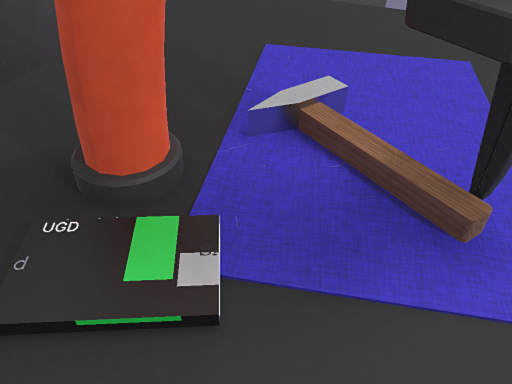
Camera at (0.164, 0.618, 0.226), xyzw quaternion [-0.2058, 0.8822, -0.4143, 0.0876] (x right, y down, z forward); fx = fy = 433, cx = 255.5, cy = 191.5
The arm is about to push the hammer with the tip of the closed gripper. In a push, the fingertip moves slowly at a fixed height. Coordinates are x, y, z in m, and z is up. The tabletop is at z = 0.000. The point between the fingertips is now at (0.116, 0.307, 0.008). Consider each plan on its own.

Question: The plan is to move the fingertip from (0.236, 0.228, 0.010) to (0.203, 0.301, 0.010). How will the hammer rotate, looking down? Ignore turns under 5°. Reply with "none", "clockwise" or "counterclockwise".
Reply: clockwise

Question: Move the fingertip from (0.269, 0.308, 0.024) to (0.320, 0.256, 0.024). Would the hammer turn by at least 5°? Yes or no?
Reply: Yes

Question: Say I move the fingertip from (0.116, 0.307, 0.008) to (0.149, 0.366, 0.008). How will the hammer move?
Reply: It slides, and turns clockwise by about 20° (seen from above).

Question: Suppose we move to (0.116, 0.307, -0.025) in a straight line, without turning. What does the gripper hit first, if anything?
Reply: The table

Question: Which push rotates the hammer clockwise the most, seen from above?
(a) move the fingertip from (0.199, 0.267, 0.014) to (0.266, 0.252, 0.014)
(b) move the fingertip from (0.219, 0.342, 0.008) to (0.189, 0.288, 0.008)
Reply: (a)

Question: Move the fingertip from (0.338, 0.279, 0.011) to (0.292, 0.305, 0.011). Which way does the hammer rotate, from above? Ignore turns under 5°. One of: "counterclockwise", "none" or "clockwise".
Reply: counterclockwise

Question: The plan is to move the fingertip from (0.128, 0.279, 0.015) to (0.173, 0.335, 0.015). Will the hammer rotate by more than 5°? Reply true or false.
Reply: true

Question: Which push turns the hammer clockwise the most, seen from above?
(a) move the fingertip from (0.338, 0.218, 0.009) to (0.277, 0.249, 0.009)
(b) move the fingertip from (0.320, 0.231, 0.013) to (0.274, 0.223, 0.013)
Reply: (b)

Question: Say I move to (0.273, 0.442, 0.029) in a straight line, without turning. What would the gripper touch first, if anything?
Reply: The hammer

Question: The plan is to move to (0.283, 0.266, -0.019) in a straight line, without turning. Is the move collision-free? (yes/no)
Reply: no

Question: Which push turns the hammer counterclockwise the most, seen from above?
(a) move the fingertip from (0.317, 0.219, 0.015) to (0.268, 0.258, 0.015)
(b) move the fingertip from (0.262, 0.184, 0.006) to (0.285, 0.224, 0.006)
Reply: (b)
